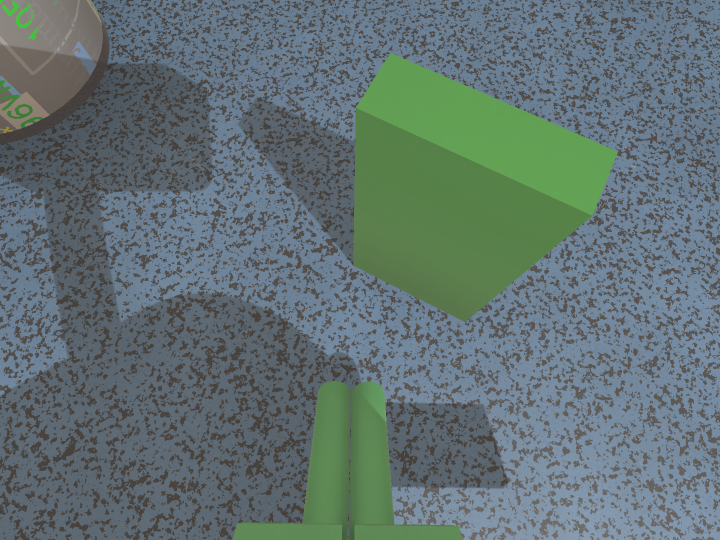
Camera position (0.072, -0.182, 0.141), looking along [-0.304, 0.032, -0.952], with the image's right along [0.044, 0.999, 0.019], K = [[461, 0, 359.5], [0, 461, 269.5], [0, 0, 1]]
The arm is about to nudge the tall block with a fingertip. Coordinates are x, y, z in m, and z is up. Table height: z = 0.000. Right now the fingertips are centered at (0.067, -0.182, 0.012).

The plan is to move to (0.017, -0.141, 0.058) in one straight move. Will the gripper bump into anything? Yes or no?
Yes
